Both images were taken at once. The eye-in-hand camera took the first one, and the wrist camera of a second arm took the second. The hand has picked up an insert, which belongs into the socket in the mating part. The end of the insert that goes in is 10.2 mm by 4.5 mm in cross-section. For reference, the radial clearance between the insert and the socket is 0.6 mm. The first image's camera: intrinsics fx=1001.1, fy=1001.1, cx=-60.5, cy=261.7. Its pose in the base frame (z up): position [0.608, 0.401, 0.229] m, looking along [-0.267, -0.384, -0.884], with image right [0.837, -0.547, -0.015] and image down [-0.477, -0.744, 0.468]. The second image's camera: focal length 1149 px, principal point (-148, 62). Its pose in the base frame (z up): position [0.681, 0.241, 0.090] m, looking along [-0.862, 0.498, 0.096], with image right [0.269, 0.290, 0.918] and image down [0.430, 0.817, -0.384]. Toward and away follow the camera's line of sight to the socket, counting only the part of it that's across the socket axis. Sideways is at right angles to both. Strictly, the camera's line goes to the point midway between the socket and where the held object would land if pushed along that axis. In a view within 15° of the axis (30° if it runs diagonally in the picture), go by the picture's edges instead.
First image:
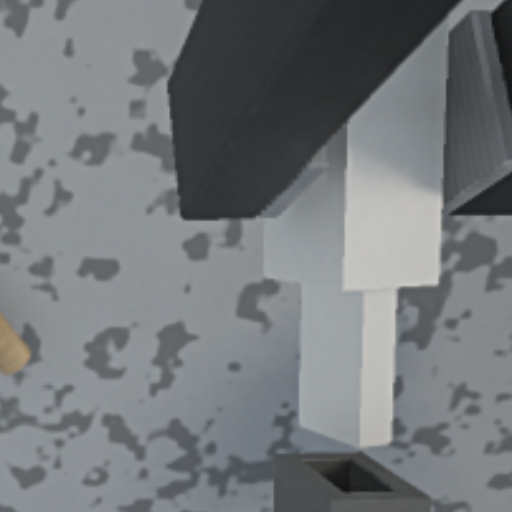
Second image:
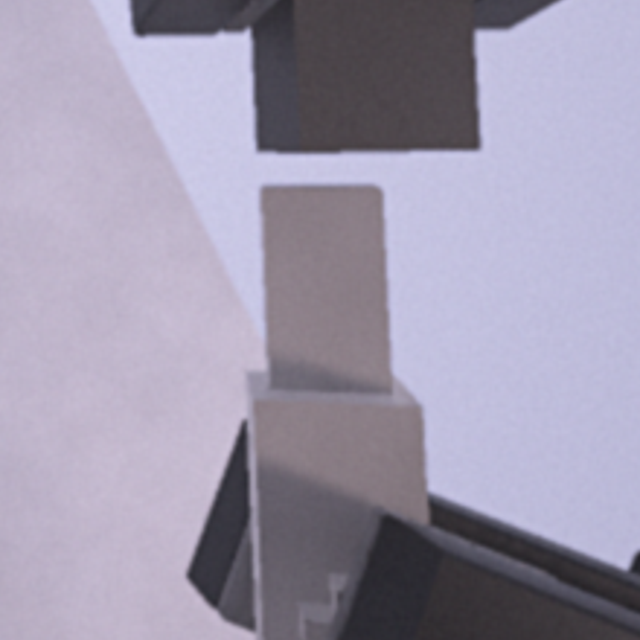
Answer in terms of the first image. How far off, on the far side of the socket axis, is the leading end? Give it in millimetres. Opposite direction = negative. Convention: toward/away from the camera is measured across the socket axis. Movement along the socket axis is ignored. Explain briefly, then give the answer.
The first image: leading end at (343, 435), socket at (347, 474)
The second image: leading end at (318, 186), socket at (363, 151)
Let g be the gap along the axis, d the offset away from the first image's camera, and s the offset to the right in the first image
s ≈ -0.6 mm
In the first image it looks 4.4 mm out along the axis: 0.96 g + 0.29 d = 4.4
In the second image it looks -3.9 mm across the axis (right is positive): -0.65 d + 0.76 s = -3.9
Solving: g = 3.0 mm, d = 5.3 mm
=> 5.3

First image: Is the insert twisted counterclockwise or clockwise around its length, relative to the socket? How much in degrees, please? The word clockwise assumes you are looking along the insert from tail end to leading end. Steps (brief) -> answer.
Across its leading end, its midline runs from (328, 436) to (358, 433)
Matched to the socket, that would run from (325, 435) to (361, 434)
So it's rolled about 18° counterclockwise
=> 18° counterclockwise

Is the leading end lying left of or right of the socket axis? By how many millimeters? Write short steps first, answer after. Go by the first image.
Leading end at (343, 435), socket at (347, 474)
Gap along the axis ≈ 3.0 mm
Pushed straight in, it lands at (342, 460)
Its miss has a component of 5.5 px left
Scale that way ≈ 9.44 px/mm
Offset = 5.5 / 9.44 = 0.6 mm
=> 0.6 mm left

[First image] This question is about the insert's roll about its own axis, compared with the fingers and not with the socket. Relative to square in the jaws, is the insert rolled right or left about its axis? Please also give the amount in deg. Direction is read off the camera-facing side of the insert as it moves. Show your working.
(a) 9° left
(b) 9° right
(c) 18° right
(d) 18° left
Across its leading end, its midline runs from (328, 436) to (358, 433)
Square in the fingers, that would run from (325, 435) to (361, 434)
So it's rolled about 18° right
=> c
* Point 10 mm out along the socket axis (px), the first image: (350, 386)
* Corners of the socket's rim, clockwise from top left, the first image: (303, 459), (350, 458), (396, 490), (344, 491)
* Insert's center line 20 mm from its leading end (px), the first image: (348, 264)
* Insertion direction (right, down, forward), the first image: [0.02, 0.99, 0.11]
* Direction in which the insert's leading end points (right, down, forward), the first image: [0.01, 0.99, 0.10]
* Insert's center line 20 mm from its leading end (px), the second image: (328, 407)
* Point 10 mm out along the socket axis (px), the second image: (368, 259)
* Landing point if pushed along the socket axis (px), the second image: (317, 153)
